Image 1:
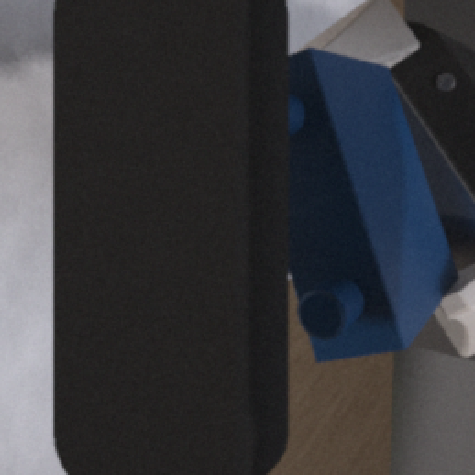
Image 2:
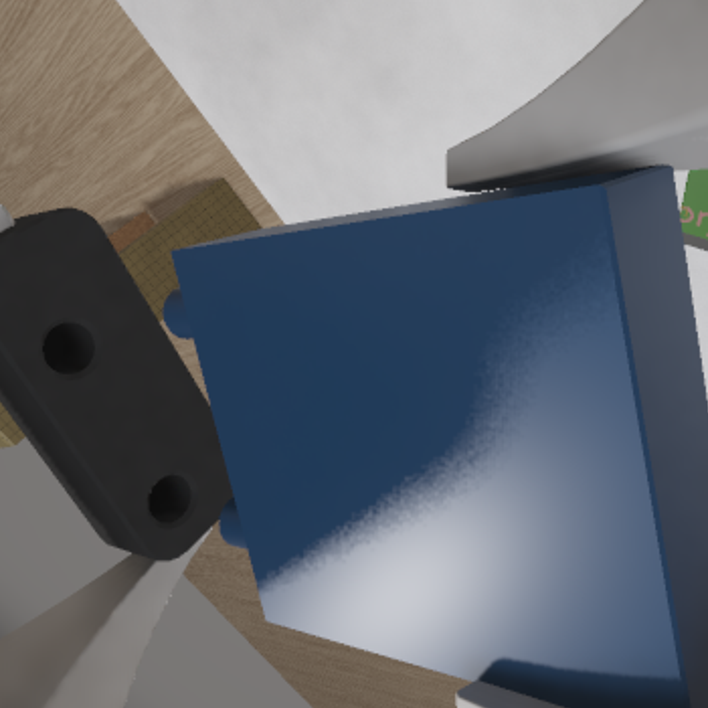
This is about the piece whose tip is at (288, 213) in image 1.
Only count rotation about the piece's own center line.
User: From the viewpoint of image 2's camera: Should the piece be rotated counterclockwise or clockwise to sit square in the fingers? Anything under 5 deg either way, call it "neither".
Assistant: clockwise
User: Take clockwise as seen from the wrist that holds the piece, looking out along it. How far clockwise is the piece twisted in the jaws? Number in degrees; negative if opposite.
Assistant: -14.9
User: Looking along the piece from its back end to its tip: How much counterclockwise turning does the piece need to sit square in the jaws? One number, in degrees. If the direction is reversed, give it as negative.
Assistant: -14.9
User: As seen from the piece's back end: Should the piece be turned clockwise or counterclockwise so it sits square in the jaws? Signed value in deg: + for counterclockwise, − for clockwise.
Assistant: -14.9
